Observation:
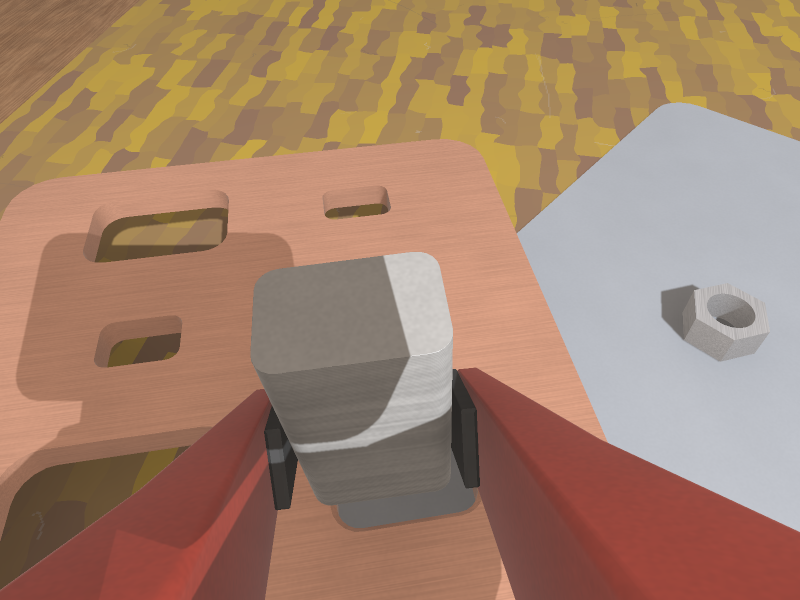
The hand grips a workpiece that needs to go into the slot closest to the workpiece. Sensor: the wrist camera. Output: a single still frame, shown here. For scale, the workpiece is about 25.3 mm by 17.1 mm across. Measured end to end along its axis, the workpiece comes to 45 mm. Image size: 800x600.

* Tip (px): (379, 454)
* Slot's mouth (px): (403, 469)
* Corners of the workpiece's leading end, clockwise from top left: (312, 422), (439, 405), (453, 488), (314, 507)
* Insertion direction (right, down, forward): [0.01, 0.67, 0.74]
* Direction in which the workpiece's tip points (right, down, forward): [0.06, 0.62, 0.78]
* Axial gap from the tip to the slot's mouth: 8.9 mm
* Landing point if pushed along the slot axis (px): (381, 475)
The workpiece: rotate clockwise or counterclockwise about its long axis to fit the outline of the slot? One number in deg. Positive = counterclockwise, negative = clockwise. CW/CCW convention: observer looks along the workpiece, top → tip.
3
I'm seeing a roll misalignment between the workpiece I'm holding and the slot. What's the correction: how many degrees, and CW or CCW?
3° CCW
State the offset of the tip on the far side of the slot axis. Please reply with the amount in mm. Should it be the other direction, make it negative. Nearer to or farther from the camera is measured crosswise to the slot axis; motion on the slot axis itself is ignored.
-0.9
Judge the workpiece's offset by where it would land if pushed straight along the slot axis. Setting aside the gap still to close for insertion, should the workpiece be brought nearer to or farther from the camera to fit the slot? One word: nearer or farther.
farther
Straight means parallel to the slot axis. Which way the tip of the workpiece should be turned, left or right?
It should be turned to the left.
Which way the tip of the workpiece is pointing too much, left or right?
It points too much to the right.
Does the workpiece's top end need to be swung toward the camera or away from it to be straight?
The top end needs to be swung away from the camera.
